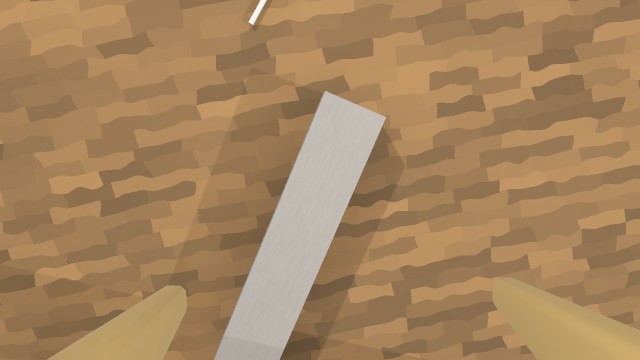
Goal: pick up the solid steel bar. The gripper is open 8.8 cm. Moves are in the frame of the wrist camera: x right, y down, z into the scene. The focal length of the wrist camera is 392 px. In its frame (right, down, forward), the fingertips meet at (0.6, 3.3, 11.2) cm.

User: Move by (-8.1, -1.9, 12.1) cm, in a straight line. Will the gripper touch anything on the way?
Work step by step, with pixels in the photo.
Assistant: Path of the gripper's tip: (341, 294) to (194, 203)
Height above the table: 17.5 cm to 4.8 cm
Nothing is in the way.
Answer: No

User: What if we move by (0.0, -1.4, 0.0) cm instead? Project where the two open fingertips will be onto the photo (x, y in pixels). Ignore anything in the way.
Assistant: (186, 249) and (492, 243)

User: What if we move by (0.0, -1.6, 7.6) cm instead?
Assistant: (240, 216) and (423, 213)
